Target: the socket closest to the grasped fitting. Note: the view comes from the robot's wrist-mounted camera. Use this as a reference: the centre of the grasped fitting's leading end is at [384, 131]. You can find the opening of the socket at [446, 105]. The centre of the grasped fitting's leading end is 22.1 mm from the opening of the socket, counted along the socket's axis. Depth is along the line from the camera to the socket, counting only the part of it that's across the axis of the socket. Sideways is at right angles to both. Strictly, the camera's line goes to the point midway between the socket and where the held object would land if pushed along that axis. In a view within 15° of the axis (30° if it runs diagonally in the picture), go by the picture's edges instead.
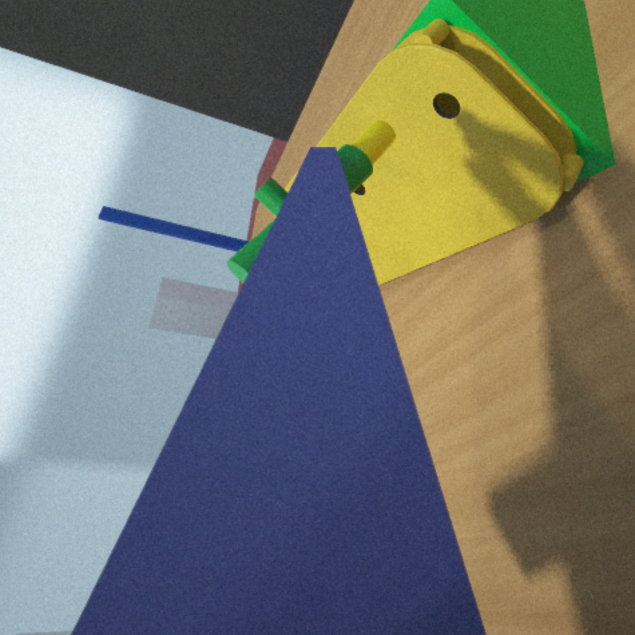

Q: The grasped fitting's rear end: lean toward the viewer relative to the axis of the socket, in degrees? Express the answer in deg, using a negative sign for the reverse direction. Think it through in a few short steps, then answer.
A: Tip at [384, 131]
30 mm back along its center line: [289, 231]
If it were straight, that would be at [292, 228]
The difference has a component of 5.2 px away from the viewer
At about 2.5 px/mm, that's 5.2 / 2.5 = 2.1 mm
Its rear end leans asin(2.1 / 30) = 4° that way, so its tip points toward the viewer
So: -4

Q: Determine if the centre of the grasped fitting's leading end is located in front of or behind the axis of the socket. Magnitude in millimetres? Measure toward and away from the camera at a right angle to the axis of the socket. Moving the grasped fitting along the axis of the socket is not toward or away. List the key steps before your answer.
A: Tip at [384, 131], socket at [446, 105]
Gap along the axis ≈ 22.1 mm
Pushed straight in, it lands at [432, 80]
Its miss has a component of 9.5 px toward the viewer
Scale that way ≈ 3.44 px/mm
Offset = 9.5 / 3.44 = 2.8 mm
So: in front, 2.8 mm
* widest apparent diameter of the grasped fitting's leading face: 29 px
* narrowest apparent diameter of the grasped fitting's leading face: 18 px
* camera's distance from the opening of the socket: 10.9 cm
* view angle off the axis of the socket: 40°
